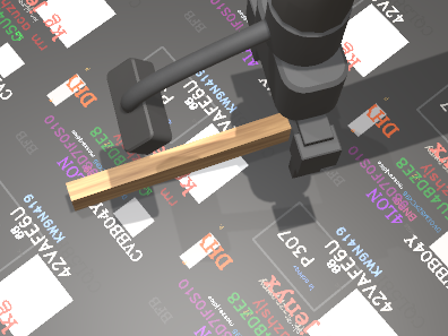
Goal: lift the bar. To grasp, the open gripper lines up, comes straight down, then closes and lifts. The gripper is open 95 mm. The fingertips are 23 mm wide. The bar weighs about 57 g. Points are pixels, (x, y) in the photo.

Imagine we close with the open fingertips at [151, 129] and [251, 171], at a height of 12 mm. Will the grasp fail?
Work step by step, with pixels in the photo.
Way in: clear.
The fingers overlap it by 16 mm from their tips.
Width at the pads: 45 mm
Once gripped, the pads press on it head-on.
Weight: about 57 g
Center of mass: [179, 161], 25 mm horizontally from the middle of where it's gripped
The pads can hold that.
Answer: No.
